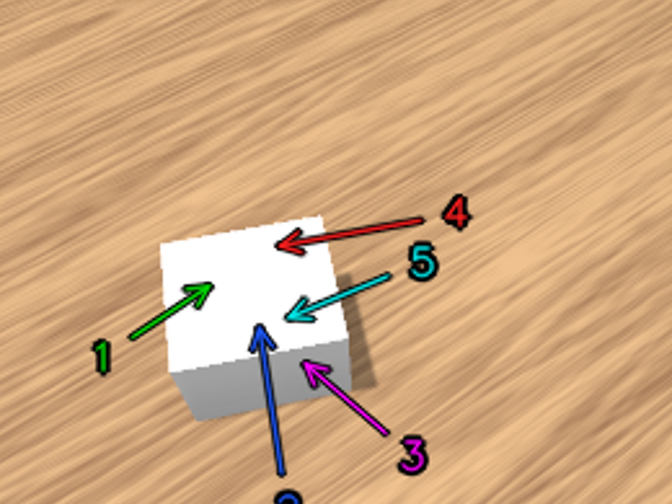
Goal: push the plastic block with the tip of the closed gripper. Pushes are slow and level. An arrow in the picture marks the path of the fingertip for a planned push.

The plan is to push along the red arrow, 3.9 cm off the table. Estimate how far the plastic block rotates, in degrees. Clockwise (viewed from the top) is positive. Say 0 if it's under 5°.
-21
